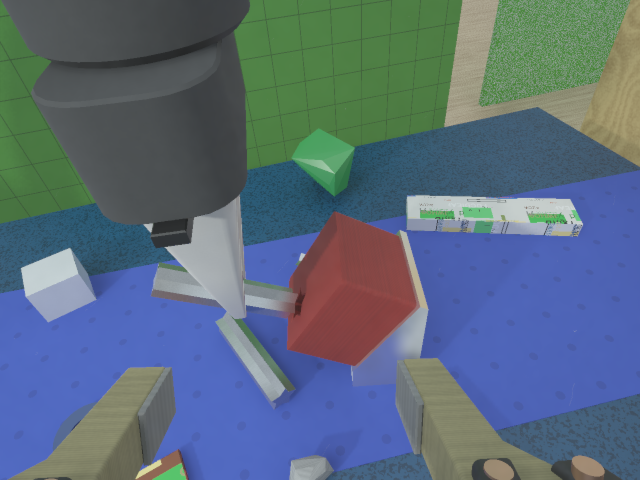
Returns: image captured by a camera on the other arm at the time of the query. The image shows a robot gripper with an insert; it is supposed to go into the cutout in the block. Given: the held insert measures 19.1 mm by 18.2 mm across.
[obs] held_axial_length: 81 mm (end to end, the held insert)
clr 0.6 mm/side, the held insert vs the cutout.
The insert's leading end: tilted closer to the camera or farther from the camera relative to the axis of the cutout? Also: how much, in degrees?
farther, 4.5°

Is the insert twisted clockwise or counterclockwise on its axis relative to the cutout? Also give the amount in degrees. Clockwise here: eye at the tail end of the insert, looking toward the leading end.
0.0°

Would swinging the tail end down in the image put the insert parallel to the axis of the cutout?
no
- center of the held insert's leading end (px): (291, 303)
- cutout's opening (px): (297, 304)
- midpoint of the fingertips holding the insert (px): (240, 299)
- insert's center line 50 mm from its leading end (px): (211, 289)
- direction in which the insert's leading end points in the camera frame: [0.88, 0.23, 0.41]
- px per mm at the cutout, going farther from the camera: 0.5
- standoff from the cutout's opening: 6 mm
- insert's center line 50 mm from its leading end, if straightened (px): (213, 280)
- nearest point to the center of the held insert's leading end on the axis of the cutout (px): (289, 301)
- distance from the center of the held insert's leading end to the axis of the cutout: 5 mm
